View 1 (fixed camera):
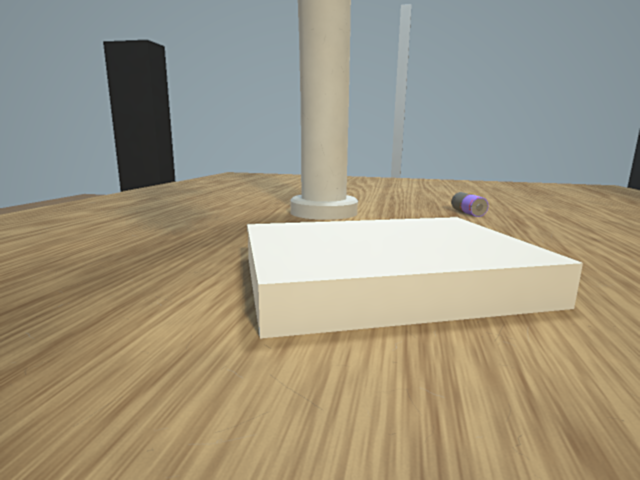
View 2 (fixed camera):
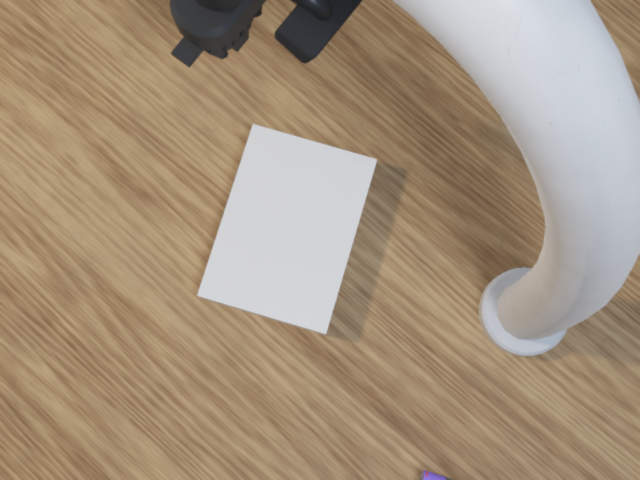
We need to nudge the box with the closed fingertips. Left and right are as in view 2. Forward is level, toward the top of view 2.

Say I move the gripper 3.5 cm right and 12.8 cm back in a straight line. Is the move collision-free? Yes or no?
Yes
